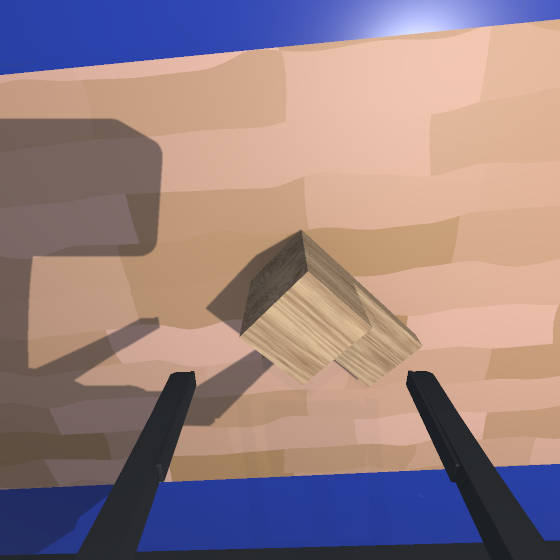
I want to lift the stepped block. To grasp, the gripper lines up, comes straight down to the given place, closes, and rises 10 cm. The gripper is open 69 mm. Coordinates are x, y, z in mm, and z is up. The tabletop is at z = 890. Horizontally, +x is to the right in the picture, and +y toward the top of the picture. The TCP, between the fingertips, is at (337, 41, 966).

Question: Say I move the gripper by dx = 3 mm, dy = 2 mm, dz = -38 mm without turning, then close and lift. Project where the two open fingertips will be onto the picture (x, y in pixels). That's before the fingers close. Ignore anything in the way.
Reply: (222, 314) and (385, 313)

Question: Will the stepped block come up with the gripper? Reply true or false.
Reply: true

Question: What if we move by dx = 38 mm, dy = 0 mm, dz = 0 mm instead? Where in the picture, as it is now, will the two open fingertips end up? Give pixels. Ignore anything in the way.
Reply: (311, 378) and (524, 378)

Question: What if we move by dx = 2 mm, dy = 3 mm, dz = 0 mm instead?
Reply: (199, 370) and (413, 369)
